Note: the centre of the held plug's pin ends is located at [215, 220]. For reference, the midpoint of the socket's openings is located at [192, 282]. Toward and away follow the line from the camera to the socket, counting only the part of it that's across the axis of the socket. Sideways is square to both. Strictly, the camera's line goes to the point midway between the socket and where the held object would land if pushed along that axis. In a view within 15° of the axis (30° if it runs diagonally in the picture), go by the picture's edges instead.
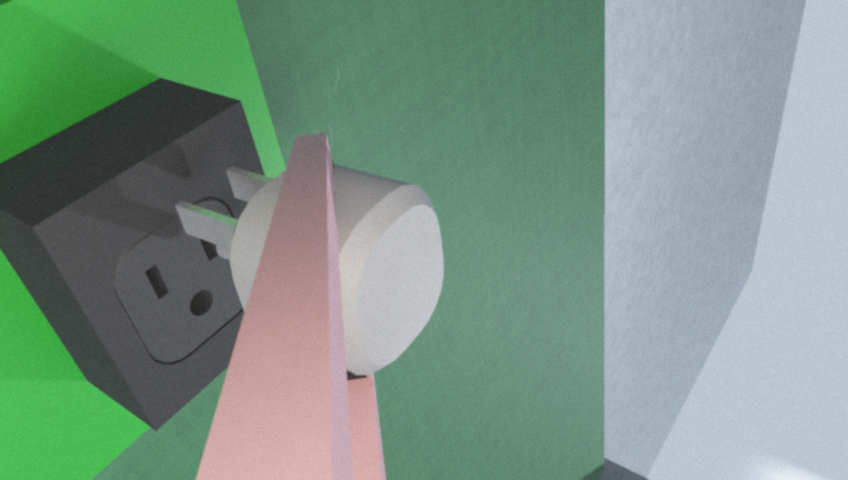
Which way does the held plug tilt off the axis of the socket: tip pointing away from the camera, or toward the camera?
toward
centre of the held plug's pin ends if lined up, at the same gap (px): [207, 290]
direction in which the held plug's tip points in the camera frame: [-0.84, -0.25, 0.48]
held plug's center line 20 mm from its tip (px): [293, 247]

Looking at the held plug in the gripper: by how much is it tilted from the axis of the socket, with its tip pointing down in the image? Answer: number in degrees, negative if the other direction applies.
3

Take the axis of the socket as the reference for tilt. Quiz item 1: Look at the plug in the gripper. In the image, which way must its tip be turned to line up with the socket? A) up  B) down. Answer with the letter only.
A

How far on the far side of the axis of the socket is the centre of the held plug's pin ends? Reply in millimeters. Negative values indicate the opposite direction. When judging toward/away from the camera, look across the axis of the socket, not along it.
-6.5

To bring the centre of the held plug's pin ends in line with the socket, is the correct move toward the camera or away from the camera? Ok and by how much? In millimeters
6.5 mm away

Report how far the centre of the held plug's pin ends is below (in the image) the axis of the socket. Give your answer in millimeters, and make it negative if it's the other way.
-12.7

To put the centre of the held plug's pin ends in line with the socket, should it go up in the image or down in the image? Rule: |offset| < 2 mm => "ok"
down

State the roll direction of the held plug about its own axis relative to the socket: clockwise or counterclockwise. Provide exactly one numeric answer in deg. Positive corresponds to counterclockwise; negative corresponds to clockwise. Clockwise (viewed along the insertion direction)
-2
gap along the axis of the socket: 4.9 mm
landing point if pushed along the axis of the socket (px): [199, 213]
